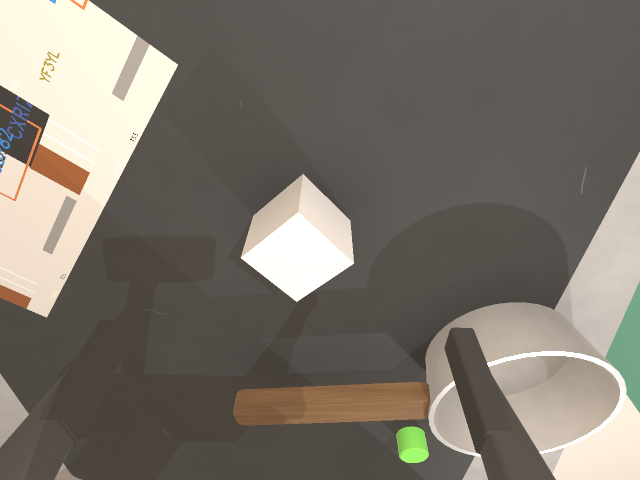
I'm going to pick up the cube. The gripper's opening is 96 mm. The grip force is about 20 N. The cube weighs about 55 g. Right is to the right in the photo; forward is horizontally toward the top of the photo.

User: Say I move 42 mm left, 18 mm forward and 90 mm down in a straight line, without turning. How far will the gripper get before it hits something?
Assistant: All the way
